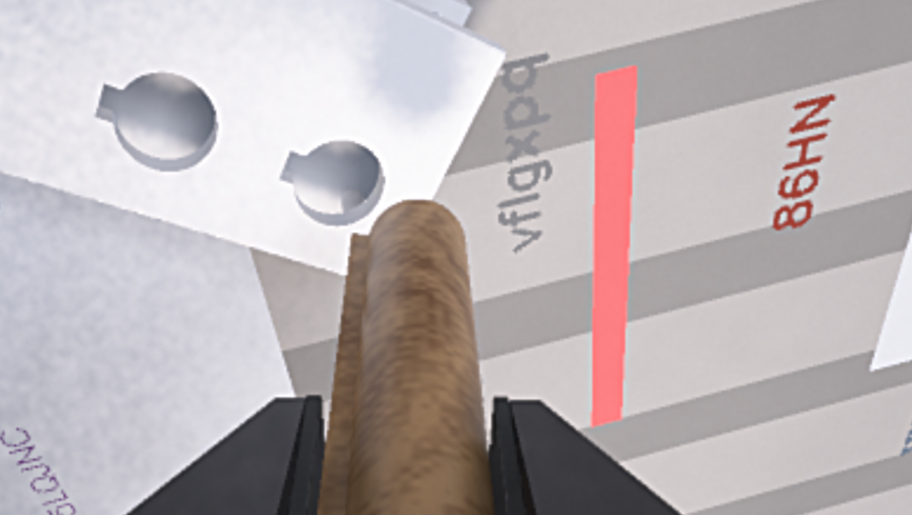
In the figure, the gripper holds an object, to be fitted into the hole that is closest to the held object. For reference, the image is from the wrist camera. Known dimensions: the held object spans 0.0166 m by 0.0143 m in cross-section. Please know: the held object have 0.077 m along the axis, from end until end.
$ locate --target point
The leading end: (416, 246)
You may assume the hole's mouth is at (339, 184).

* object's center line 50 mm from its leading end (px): (418, 455)
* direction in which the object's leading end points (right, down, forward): [-0.01, -0.63, 0.78]
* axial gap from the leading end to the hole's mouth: 34.1 mm
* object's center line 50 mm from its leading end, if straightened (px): (524, 487)
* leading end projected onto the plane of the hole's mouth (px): (369, 140)
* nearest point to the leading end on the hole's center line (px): (380, 293)
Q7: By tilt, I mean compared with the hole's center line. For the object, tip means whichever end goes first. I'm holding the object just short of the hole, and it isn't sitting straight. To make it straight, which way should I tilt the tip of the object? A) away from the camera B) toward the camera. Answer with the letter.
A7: B
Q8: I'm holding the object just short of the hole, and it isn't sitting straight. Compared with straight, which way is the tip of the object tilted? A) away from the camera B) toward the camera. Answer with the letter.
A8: A
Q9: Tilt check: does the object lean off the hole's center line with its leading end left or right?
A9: right
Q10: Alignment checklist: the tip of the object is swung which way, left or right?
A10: right
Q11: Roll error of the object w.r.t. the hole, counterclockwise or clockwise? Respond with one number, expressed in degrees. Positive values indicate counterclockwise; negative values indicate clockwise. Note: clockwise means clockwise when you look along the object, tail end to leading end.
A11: 25
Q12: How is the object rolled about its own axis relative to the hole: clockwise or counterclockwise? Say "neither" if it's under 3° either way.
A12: counterclockwise
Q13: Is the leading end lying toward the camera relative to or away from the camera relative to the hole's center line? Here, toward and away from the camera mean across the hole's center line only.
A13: toward
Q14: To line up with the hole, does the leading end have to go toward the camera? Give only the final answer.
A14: no
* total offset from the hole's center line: 9.2 mm
